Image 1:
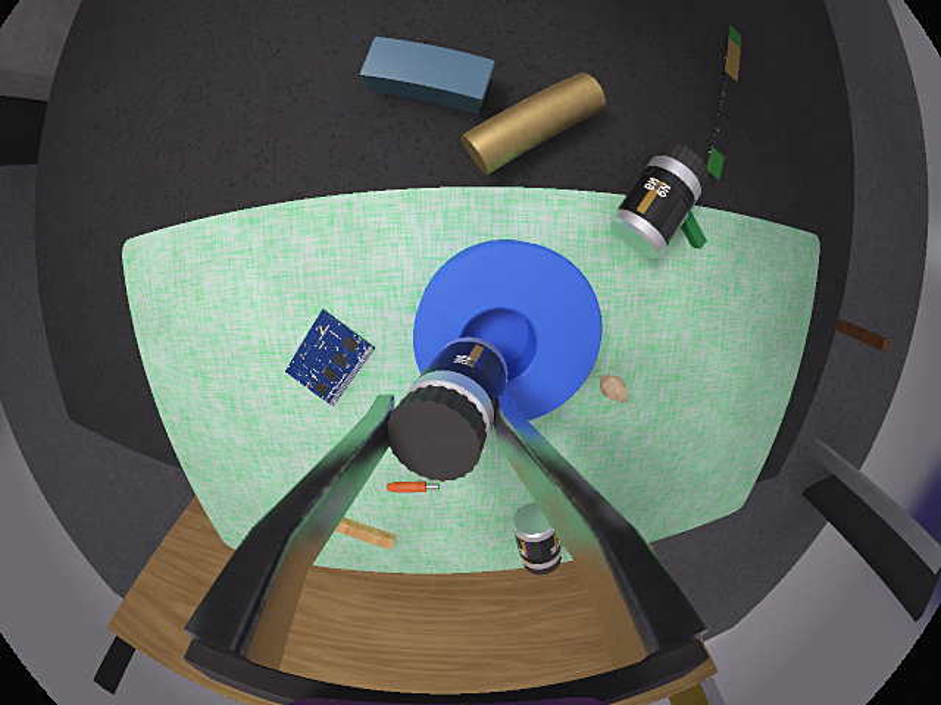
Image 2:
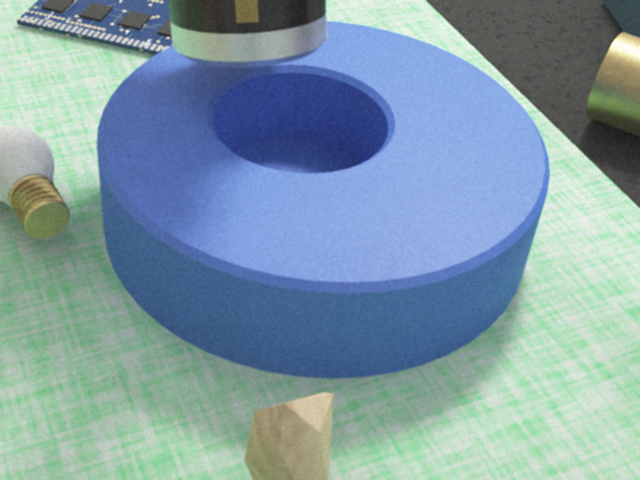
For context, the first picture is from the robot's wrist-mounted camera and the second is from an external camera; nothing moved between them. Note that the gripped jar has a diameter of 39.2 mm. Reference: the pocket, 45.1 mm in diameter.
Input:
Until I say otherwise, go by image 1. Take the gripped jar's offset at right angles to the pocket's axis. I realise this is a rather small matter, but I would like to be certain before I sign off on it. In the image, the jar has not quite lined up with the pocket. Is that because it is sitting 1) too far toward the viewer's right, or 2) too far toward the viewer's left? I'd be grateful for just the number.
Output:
2
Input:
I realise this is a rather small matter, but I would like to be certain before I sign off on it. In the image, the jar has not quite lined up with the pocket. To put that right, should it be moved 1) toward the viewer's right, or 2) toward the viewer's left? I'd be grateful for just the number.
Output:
1
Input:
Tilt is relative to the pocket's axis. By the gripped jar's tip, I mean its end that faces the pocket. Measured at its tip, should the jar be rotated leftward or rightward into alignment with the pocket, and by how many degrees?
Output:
Leftward, 16°
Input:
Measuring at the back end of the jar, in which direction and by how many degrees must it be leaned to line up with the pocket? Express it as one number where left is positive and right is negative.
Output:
-16°
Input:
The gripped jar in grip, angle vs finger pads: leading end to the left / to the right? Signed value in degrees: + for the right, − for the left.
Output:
17
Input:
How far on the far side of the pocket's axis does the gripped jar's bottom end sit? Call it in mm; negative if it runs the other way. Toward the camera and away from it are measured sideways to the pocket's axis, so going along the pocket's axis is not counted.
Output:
3.4
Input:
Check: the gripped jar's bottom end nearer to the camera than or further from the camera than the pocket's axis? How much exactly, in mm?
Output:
Further, 3.4 mm
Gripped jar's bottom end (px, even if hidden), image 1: [472, 370]
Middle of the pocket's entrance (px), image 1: [499, 348]
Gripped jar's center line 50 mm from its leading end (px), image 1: [445, 417]
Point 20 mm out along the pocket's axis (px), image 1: [504, 361]
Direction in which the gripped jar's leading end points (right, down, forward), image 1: [0.25, -0.29, 0.93]
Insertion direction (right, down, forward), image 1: [-0.04, -0.30, 0.95]
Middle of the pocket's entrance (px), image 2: [301, 115]
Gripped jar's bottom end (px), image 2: [250, 47]
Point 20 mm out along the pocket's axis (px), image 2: [306, 46]
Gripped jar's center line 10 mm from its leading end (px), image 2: [248, 8]
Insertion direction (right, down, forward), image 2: [-0.08, 0.75, 0.66]
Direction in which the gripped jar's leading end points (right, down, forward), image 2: [0.04, 0.90, 0.44]
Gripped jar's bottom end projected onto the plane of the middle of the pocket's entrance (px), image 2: [249, 86]
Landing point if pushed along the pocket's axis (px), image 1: [470, 362]
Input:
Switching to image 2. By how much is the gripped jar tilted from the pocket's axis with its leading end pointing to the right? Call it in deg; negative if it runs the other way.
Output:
6
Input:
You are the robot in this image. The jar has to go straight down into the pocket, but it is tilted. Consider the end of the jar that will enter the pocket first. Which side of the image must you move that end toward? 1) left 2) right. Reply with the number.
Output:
1
